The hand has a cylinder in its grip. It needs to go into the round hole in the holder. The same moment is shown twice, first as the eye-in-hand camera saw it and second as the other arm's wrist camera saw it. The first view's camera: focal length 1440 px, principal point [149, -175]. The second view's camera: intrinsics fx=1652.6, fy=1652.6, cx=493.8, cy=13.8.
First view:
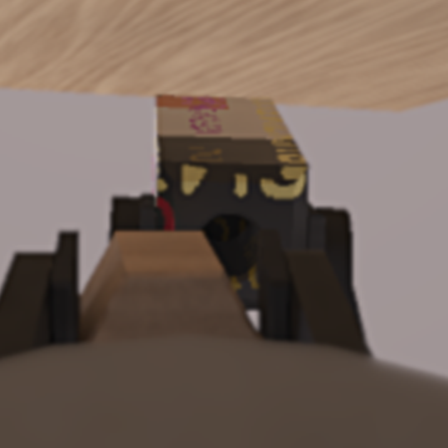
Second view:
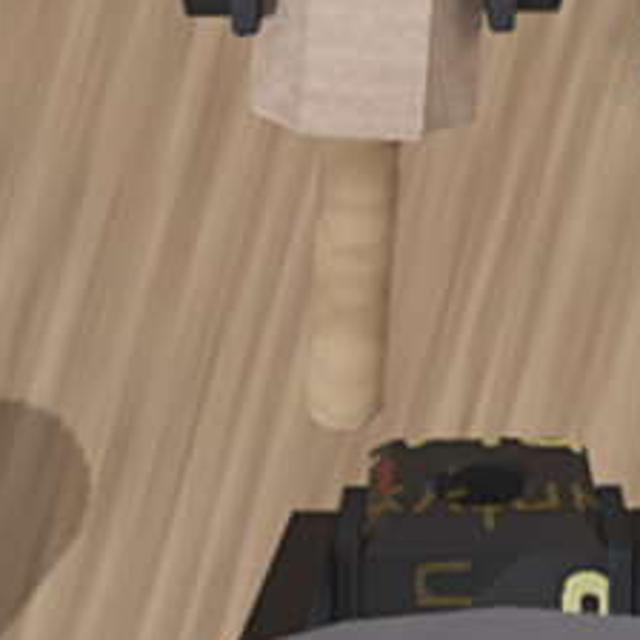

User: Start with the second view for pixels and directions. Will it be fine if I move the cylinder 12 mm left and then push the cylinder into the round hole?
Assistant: Not yet. That move goes the wrong way. Swing the cylinder's tail end 4.2 deg left and 2.9 deg closer to the camera, pivoting on its tip. Shift the cylinder 12 mm right. Then guide it straight in.
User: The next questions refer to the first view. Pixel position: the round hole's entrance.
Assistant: [229, 246]
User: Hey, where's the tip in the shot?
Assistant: [141, 256]
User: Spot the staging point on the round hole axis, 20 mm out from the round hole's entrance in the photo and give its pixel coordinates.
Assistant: [239, 290]
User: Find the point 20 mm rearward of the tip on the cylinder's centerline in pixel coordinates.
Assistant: [153, 293]
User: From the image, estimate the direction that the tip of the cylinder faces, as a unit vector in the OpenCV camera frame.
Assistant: [-0.08, 0.09, 0.99]
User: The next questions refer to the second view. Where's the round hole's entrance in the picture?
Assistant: [478, 480]
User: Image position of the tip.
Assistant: [343, 419]
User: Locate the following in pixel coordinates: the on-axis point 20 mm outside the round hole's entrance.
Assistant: [478, 259]
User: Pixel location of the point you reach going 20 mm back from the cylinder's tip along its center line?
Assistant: [357, 192]
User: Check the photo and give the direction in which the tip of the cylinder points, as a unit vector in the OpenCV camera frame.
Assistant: [-0.07, 0.99, 0.13]
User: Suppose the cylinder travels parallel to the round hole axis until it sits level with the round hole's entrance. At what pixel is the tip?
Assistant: [343, 482]
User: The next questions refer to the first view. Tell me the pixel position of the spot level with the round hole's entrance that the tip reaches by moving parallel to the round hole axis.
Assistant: [141, 244]
